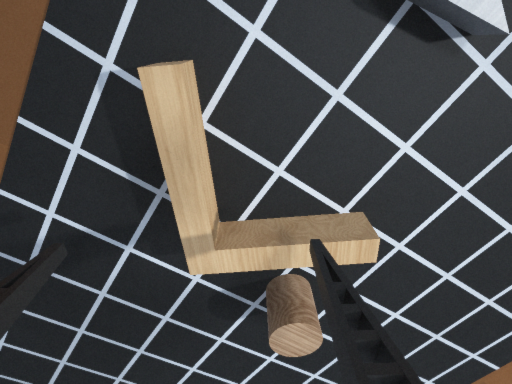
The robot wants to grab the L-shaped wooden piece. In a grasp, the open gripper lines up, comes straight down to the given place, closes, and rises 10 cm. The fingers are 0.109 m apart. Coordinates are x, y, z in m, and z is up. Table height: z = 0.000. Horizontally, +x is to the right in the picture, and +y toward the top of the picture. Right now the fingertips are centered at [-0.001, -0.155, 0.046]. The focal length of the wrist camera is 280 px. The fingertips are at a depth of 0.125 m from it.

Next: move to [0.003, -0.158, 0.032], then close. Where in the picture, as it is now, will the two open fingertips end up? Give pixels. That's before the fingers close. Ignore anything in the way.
[93, 234] and [312, 231]

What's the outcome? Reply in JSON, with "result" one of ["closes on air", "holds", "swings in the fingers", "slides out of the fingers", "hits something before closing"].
{"result": "closes on air"}

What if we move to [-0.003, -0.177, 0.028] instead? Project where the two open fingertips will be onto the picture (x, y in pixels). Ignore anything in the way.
[95, 259] and [297, 255]
